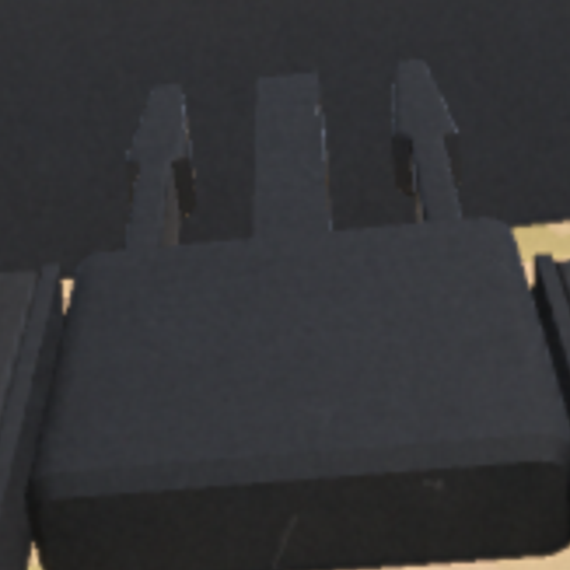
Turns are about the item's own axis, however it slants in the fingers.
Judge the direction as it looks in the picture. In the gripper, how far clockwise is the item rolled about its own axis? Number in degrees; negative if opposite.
-4.6

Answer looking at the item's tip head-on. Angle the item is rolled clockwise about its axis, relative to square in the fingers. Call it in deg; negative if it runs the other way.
+4.6
